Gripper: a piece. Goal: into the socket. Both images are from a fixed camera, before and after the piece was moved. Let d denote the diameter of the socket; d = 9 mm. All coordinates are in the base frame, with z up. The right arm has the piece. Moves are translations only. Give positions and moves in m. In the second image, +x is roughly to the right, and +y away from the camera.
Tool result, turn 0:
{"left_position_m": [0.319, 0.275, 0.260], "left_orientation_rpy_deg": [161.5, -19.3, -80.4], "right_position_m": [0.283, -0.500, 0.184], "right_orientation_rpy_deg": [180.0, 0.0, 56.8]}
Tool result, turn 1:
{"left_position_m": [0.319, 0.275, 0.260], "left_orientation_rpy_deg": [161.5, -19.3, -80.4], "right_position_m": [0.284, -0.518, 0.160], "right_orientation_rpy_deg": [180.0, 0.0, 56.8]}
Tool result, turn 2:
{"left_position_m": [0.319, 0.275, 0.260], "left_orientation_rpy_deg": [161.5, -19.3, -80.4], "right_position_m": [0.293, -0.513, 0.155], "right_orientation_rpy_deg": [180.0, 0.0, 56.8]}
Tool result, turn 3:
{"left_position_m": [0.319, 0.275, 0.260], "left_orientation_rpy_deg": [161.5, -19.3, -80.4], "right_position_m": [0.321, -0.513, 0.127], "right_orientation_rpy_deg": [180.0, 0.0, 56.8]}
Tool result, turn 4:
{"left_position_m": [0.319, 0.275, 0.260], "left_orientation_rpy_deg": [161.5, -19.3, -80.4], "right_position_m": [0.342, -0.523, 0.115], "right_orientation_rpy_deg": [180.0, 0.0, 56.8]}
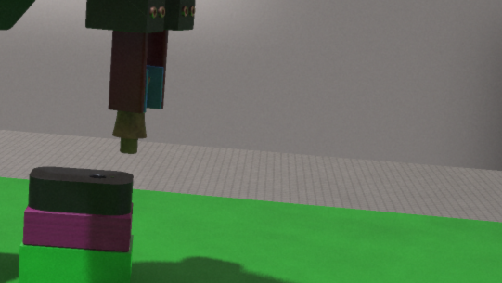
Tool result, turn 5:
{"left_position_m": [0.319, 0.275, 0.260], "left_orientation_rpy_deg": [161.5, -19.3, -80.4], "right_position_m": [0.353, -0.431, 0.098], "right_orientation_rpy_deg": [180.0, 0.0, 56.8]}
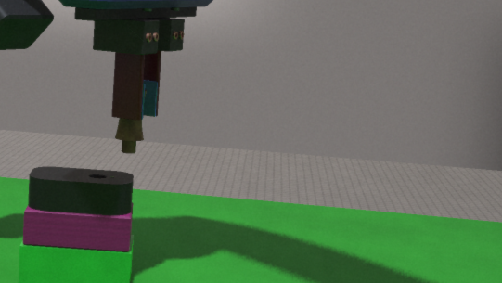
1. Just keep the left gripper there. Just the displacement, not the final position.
[0.000, 0.000, 0.000]
